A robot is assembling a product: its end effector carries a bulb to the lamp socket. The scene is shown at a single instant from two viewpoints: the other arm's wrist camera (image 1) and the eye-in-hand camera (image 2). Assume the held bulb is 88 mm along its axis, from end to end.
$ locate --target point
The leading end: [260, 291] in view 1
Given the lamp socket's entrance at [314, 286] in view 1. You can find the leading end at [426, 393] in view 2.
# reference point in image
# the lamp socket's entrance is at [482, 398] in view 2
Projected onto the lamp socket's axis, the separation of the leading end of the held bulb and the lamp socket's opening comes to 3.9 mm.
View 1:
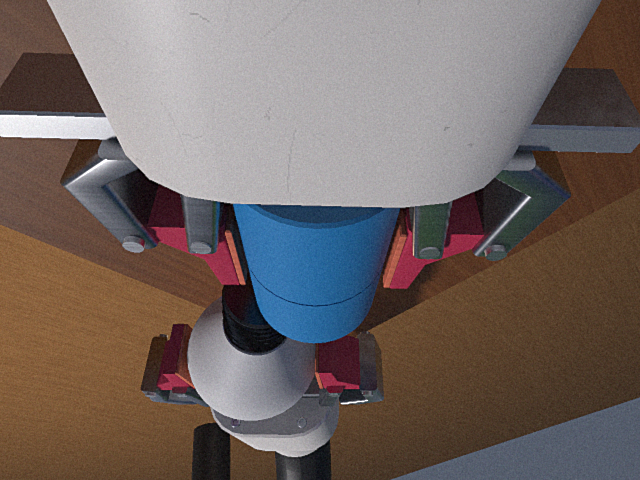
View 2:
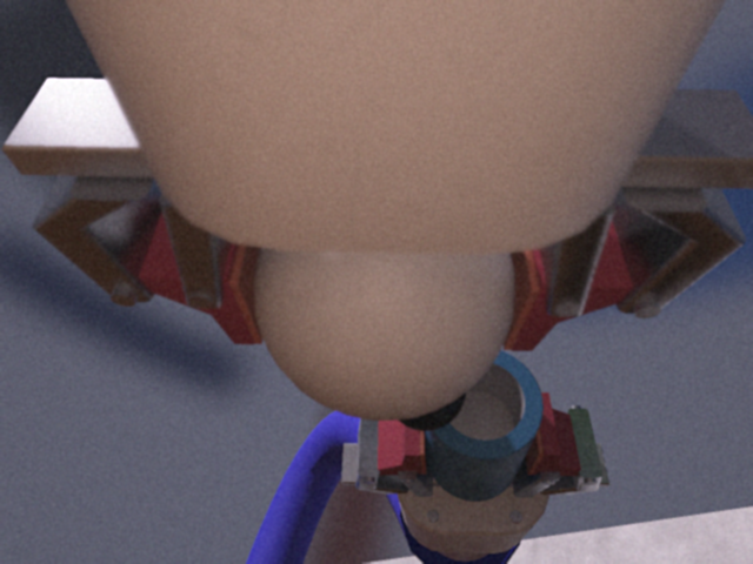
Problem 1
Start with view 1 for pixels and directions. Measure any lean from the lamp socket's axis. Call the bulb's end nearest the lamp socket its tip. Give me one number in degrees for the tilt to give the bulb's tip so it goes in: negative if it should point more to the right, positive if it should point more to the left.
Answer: +8.2°
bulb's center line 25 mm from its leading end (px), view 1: [257, 321]
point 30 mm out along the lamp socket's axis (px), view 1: [313, 321]
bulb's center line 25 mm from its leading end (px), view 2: [411, 358]
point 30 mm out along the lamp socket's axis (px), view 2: [489, 356]
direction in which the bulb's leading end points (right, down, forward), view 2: [0.24, 0.57, 0.79]
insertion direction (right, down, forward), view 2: [0.10, 0.57, 0.82]
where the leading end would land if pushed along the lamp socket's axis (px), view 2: [426, 398]
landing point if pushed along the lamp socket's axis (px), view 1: [259, 286]

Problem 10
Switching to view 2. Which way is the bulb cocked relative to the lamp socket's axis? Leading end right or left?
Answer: right

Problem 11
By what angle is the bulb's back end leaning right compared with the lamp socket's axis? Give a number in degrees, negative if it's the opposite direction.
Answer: -8.2
